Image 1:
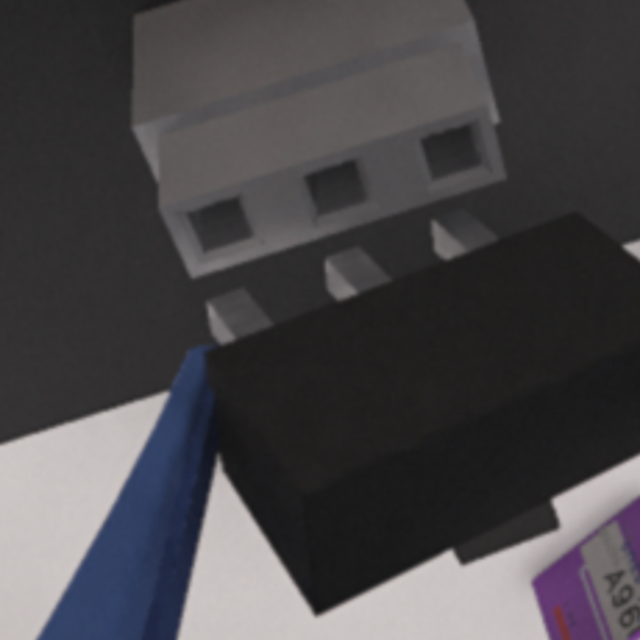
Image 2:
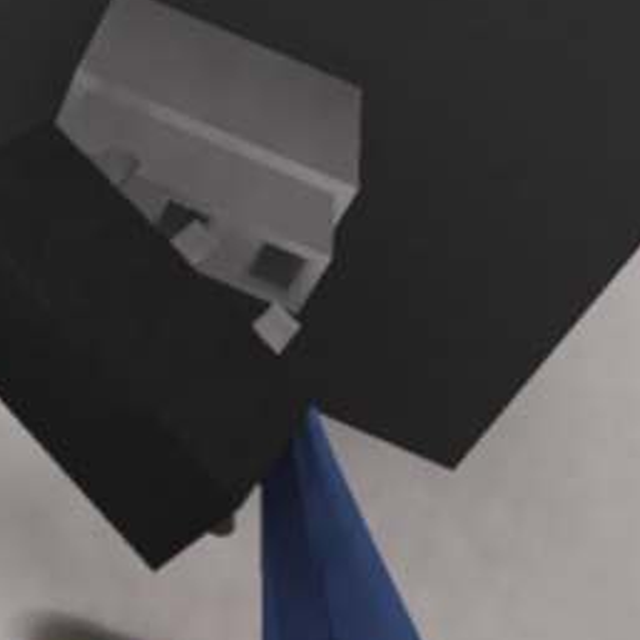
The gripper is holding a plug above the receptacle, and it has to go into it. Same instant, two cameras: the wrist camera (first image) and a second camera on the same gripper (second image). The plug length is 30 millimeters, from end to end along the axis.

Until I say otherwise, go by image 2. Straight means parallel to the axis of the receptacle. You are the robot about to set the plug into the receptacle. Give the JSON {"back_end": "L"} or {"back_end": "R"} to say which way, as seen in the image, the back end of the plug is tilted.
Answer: {"back_end": "L"}
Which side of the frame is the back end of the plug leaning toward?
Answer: Left
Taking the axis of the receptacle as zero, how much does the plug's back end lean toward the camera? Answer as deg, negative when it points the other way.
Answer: 5.5
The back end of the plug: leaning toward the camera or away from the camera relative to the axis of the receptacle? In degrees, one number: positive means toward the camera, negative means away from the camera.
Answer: 5.5
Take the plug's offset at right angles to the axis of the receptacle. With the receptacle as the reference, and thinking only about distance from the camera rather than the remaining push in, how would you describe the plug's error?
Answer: Closer to the camera than the target
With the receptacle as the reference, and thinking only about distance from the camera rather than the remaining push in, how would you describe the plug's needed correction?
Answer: Further from the camera
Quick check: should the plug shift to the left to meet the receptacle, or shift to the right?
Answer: It should shift to the left.
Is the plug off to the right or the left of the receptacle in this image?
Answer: The right
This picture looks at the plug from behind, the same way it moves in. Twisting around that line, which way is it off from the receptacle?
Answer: Clockwise.
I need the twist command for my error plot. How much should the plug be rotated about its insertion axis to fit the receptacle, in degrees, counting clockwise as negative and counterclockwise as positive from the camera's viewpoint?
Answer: 13.3°
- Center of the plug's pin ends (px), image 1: (343, 267)
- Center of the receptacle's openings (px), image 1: (337, 192)
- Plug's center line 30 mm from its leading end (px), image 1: (520, 455)
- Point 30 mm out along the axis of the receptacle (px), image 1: (386, 408)
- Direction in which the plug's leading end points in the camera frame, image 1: [-0.52, -0.42, 0.74]
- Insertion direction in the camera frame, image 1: [-0.20, -0.53, 0.82]
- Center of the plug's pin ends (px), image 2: (198, 241)
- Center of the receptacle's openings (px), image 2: (180, 229)
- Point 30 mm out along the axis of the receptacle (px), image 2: (131, 416)
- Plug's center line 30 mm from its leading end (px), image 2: (46, 376)
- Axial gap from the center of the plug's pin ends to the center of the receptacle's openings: 6.4 mm
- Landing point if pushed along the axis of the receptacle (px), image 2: (206, 208)
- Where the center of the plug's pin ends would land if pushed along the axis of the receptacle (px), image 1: (334, 228)
